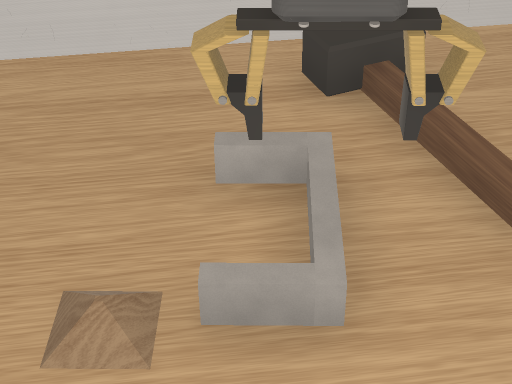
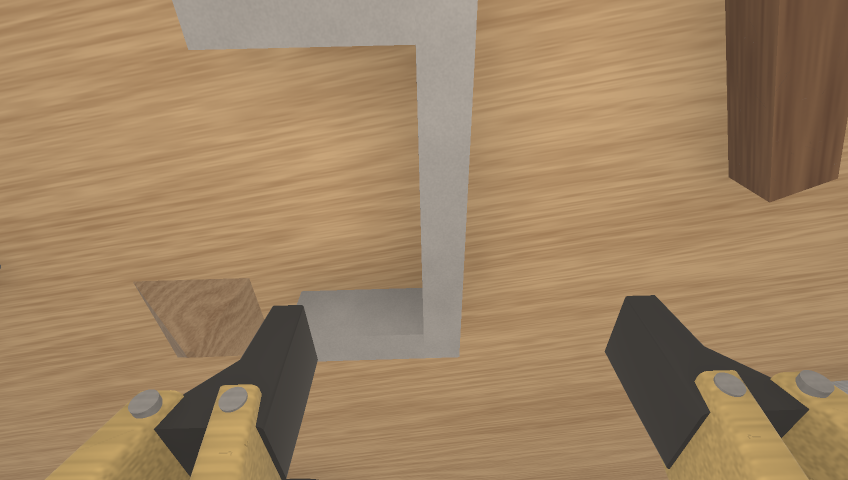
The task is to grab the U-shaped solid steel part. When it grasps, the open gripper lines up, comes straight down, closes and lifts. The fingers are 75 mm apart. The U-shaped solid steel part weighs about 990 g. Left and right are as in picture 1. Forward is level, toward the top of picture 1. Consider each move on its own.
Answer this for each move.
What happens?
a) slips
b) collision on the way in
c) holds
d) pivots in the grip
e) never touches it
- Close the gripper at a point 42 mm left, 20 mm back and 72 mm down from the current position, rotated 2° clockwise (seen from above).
b
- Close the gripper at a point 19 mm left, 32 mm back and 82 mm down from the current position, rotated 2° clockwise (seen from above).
b
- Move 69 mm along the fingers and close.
c
